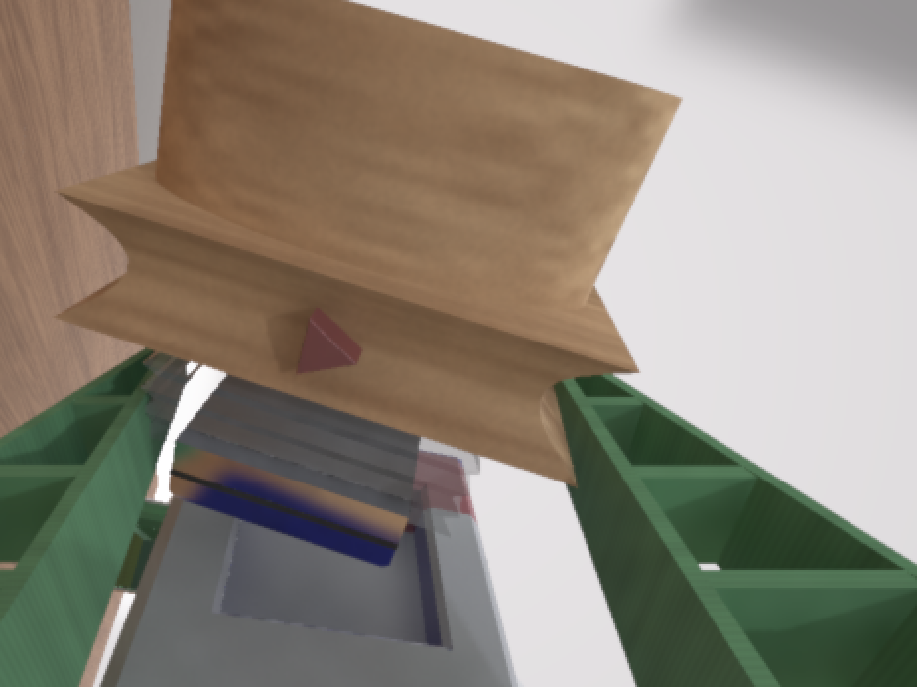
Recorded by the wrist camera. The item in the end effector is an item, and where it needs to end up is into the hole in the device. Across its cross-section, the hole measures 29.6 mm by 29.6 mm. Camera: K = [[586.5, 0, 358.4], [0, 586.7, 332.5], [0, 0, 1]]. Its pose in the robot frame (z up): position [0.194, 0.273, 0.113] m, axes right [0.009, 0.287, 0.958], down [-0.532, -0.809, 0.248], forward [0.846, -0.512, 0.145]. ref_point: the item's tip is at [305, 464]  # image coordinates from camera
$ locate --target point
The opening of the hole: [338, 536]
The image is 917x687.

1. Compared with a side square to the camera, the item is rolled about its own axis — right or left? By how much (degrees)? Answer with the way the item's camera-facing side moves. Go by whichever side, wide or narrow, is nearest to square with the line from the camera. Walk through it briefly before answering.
Across its tip, its midline runs from [217, 435] to [395, 494]
Square to the camera, that would run from [214, 440] to [396, 488]
So it's rolled about 5° left
So: 5 degrees left

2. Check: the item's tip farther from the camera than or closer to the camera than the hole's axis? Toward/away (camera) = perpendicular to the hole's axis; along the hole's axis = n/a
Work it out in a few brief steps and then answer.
Tip at [305, 464], hole at [338, 536]
Gap along the axis ≈ 10.3 mm
Pushed straight in, it lands at [291, 515]
Its miss has a component of 6.5 px farther from the camera
Scale that way ≈ 4.91 px/mm
Offset = 6.5 / 4.91 = 1.3 mm
So: Farther

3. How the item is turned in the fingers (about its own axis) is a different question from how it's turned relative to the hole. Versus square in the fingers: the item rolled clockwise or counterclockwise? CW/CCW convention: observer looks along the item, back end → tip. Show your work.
Across its tip, its midline runs from [217, 435] to [395, 494]
Square in the fingers, that would run from [211, 446] to [396, 482]
So it's rolled about 11° clockwise
So: Clockwise

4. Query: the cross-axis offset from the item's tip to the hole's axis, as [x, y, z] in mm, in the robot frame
[-2.6, 0.5, 7.4]

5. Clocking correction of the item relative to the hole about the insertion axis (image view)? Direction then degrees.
CCW 11 deg

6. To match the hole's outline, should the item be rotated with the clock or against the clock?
against

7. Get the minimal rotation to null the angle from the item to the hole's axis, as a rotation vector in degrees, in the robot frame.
[0, 0, 0]

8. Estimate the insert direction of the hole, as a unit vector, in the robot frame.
[-0.08, -1.00, 0.04]

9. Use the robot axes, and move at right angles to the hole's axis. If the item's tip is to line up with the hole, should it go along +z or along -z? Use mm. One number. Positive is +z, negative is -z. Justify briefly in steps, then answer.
Move right ≈ 7.7 mm, along [-0.16, 0.05, 0.99]
Move farther from the camera ≈ -1.3 mm, along [0.98, -0.07, 0.17]
z: 7.7 × 0.99 + -1.3 × 0.17 = 7.4 mm
So: 7.4

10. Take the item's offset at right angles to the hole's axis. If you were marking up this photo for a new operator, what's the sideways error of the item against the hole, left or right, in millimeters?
Left, 7.7 mm

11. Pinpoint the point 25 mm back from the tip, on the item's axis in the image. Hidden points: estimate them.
[346, 314]

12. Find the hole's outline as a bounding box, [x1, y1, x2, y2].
[220, 454, 444, 642]

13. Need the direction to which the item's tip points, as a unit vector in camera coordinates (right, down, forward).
[-0.25, 0.86, 0.45]

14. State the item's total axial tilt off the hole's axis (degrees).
0
